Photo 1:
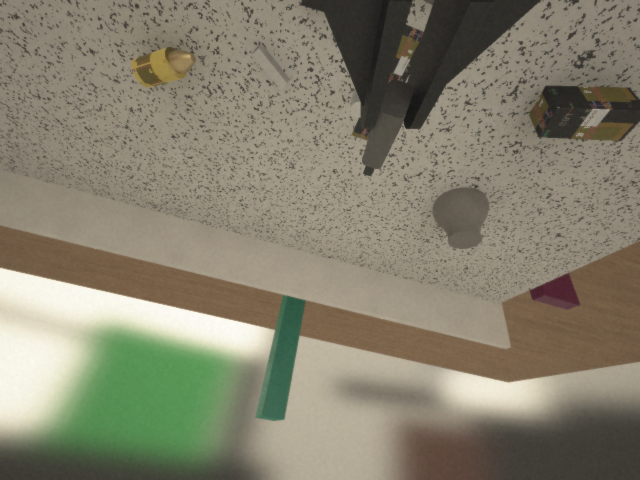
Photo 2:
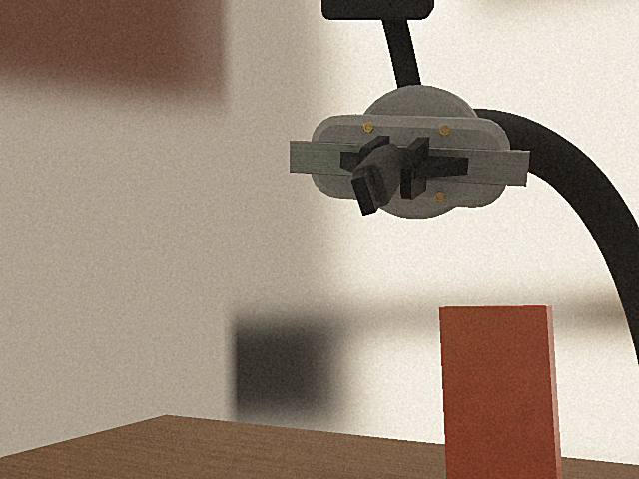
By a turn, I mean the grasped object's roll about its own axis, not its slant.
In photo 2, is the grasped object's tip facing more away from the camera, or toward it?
toward

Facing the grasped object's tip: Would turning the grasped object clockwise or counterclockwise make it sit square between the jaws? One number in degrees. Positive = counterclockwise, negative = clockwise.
-20

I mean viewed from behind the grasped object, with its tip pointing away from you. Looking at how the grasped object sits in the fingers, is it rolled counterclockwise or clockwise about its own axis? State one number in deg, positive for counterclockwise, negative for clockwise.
-20

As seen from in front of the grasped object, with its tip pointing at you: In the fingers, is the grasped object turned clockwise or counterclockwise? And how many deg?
20° counterclockwise

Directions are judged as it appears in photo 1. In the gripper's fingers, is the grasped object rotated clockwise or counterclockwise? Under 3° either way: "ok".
clockwise
